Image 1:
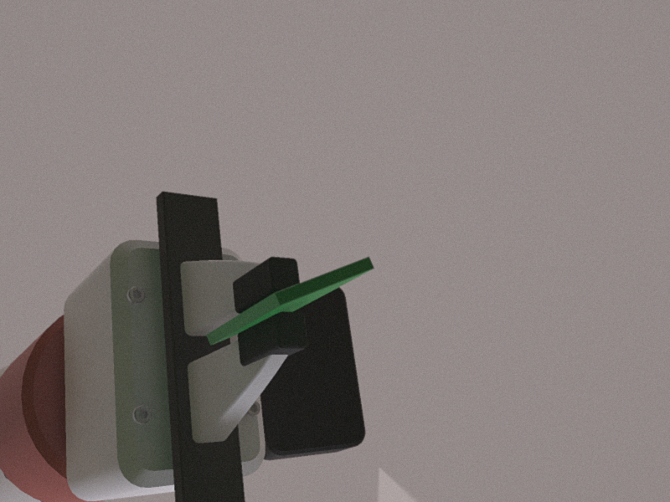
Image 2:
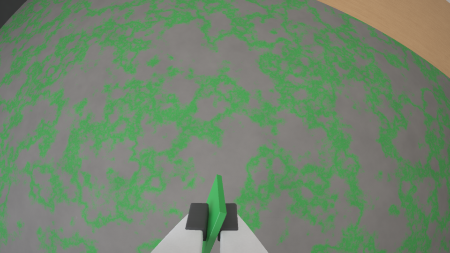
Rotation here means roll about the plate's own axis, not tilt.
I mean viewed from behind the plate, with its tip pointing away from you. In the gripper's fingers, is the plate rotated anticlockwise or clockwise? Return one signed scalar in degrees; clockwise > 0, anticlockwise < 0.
20

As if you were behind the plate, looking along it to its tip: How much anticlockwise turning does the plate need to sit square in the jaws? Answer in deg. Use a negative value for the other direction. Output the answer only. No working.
20

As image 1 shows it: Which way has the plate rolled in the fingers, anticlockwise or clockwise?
Anticlockwise

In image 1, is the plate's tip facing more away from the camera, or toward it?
Toward
